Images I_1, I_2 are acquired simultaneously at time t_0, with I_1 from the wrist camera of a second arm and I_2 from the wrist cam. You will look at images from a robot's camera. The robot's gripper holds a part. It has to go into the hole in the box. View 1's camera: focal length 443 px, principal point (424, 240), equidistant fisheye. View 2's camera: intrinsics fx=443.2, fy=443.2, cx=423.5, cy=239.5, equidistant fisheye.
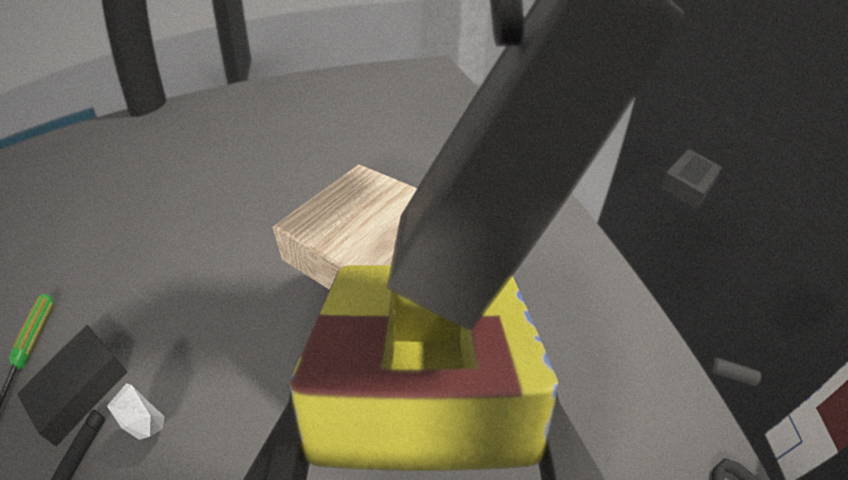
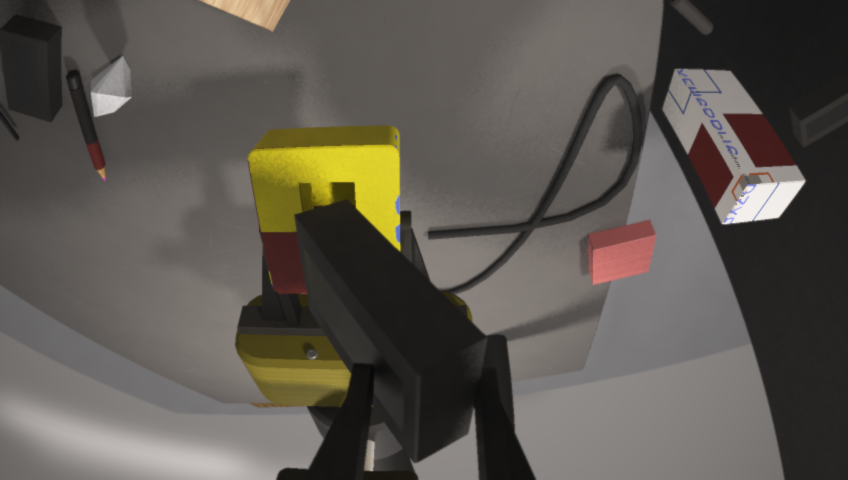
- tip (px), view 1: (428, 266)
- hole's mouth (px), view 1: (428, 318)
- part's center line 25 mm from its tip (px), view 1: (497, 160)
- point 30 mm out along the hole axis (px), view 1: (429, 178)
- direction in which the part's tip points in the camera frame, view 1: [-0.51, 0.80, 0.32]
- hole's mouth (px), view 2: (331, 234)
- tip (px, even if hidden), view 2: (326, 256)
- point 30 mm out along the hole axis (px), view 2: (317, 292)
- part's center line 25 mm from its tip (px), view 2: (363, 305)
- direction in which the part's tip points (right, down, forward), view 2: [-0.55, -0.49, 0.68]
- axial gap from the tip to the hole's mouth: 12 mm
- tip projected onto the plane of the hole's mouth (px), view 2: (331, 235)
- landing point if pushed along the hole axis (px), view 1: (428, 319)
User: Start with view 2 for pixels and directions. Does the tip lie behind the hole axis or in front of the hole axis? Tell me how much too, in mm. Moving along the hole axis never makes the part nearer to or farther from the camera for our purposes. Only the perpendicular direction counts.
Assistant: behind, 1 mm
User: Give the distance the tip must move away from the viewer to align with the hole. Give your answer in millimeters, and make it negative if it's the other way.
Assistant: -1
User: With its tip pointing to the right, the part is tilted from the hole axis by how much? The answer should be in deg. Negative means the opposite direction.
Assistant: -30.0
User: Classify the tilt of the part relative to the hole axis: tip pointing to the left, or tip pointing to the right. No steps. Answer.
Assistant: left
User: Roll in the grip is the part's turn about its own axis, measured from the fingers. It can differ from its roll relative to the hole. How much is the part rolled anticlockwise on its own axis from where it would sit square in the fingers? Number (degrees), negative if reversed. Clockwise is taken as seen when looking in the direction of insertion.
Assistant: -0.9
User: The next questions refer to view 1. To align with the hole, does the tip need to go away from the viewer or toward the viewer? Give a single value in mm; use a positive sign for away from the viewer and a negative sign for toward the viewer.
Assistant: 1
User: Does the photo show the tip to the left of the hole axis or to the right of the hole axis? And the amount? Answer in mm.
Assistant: 0 mm
